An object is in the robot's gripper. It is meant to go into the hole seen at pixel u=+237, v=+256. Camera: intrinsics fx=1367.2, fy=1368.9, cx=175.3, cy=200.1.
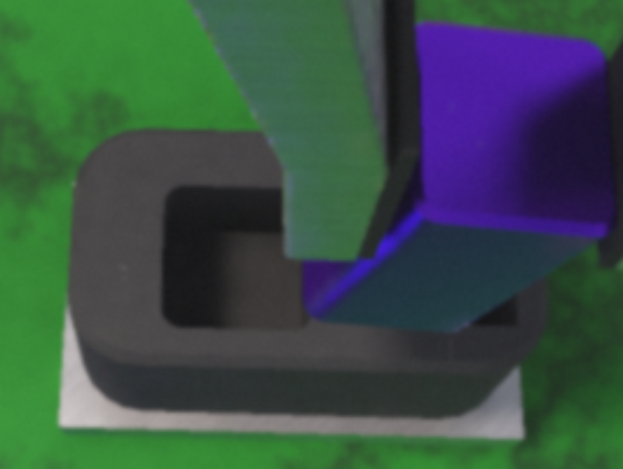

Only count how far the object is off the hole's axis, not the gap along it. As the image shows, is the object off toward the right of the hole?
Yes

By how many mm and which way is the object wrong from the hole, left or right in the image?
20.4 mm right

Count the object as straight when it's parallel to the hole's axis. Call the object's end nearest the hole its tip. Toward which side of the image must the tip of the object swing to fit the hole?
Right

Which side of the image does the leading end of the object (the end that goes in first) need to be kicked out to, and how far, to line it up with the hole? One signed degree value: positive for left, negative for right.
-9.8°

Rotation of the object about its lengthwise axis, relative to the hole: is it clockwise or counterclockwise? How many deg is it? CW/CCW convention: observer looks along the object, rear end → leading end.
0.5° clockwise

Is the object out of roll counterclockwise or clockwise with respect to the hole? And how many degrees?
0.5° clockwise

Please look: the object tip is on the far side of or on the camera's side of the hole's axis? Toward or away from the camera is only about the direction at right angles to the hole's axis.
camera's side

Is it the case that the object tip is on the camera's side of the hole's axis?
yes

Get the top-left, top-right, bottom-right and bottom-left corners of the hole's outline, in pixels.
(164, 184), (312, 188), (313, 331), (159, 327)

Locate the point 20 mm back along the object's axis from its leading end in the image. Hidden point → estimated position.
(433, 201)

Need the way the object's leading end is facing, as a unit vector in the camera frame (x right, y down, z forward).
[-0.17, 0.32, 0.93]

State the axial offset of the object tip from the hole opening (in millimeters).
25.4

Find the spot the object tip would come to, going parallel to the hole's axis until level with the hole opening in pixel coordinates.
(360, 300)
